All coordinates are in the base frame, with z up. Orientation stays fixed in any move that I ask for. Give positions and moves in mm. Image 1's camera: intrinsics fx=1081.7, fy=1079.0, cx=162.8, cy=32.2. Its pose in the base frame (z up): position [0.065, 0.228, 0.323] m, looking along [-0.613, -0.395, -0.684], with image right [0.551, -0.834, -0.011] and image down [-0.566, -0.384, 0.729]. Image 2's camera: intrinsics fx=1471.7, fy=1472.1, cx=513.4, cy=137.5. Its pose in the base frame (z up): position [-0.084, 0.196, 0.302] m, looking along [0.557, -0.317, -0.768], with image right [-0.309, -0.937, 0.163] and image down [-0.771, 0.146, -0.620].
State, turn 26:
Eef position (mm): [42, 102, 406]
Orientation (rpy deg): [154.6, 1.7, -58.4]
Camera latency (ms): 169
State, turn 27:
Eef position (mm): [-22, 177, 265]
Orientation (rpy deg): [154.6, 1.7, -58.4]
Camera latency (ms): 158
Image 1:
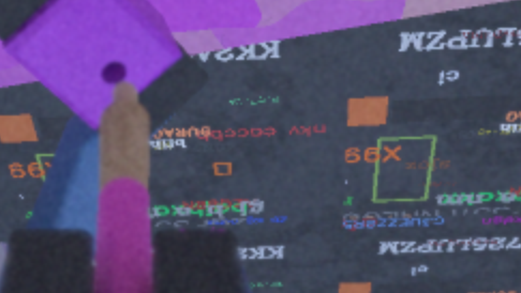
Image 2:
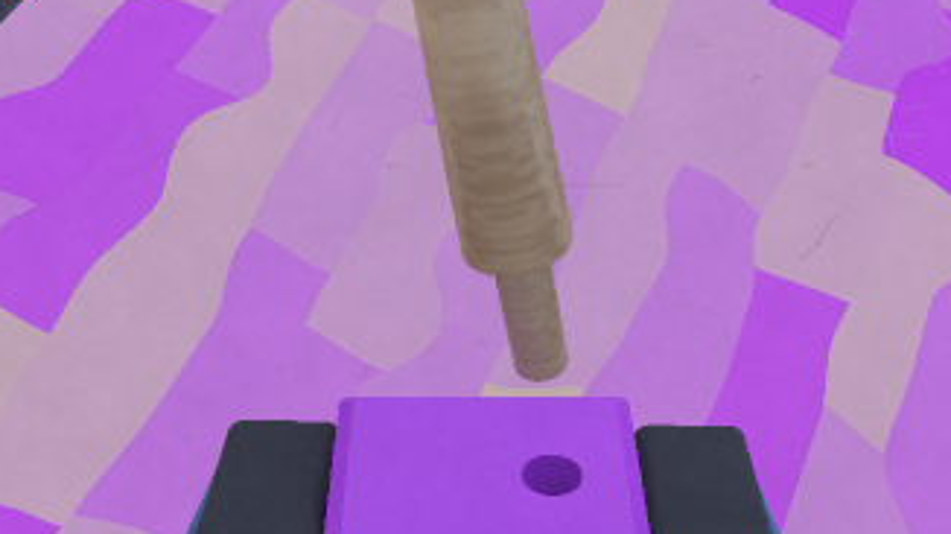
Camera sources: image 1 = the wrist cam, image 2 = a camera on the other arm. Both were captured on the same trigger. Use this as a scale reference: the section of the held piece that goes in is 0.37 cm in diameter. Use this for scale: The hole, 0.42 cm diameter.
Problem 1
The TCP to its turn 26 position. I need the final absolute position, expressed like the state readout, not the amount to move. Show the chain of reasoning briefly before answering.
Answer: Now at [-22, 177, 265]
Move by [64, -75, 141]
x: -22 + 64 = 42
y: 177 - 75 = 102
z: 265 + 141 = 406
Final answer: [42, 102, 406]
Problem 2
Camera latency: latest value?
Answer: 158 ms
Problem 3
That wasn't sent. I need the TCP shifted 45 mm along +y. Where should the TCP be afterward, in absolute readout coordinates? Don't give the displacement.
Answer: [-22, 222, 265]
